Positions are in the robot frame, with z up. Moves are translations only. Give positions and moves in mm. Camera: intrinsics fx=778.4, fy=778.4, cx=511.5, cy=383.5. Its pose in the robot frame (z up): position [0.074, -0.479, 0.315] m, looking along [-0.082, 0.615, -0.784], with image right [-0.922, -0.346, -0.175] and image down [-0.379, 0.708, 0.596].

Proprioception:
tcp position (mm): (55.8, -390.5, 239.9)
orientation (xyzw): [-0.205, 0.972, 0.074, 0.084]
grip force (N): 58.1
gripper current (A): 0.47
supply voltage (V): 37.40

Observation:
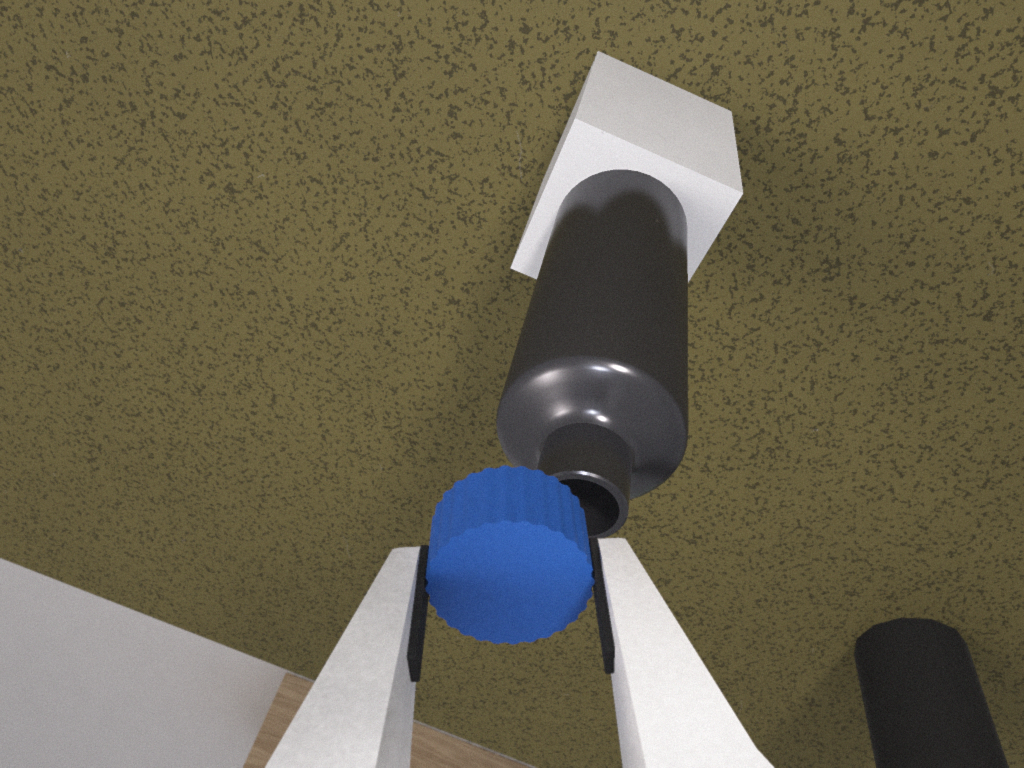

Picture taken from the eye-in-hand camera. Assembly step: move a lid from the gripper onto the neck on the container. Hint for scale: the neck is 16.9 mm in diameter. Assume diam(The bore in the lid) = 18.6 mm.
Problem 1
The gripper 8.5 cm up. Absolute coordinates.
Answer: (55.8, -390.5, 324.9)
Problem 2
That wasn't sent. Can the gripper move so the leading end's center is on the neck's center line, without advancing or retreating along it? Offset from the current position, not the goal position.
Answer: (-12.0, 4.8, 0.0)
